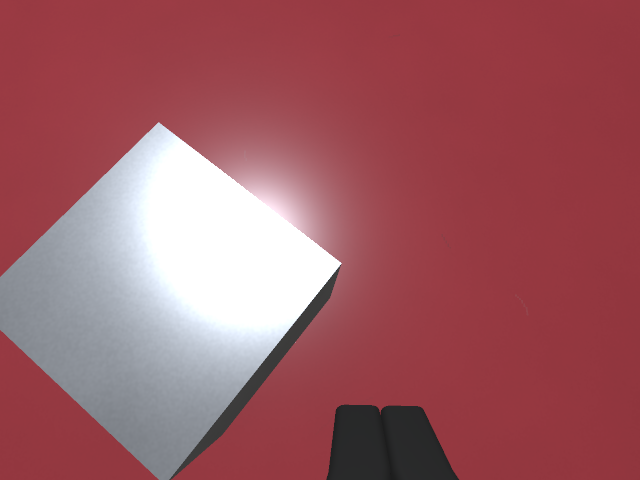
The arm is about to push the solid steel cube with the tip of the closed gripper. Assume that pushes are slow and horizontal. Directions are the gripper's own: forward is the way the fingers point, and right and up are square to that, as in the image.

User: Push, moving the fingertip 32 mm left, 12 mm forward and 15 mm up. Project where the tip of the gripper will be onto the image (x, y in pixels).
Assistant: (243, 332)

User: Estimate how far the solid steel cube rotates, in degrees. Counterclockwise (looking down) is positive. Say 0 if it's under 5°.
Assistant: 0

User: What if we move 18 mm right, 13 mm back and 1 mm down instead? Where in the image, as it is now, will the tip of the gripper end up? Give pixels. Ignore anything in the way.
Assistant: (478, 478)

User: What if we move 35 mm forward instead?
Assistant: (363, 332)

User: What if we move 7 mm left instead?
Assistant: (347, 420)

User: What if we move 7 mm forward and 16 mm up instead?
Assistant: (380, 343)
